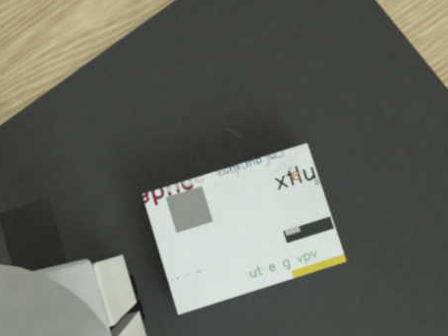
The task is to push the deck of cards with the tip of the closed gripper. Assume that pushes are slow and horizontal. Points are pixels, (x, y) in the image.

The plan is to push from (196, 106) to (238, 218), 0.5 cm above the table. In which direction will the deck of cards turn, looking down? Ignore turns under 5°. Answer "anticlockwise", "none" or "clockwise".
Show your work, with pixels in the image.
In the image, it goes mostly down.
The center of mass is at (242, 227).
The push's line passes through the center of mass.
Pushing down, through the center of mass, slides it with almost no turn.
Answer: none
